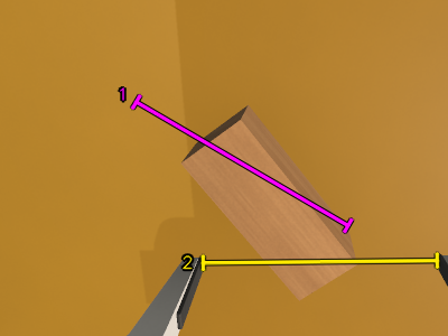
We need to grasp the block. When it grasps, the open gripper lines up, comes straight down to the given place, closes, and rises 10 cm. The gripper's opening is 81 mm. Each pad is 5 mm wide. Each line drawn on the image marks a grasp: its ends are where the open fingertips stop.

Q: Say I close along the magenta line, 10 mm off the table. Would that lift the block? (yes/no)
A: no
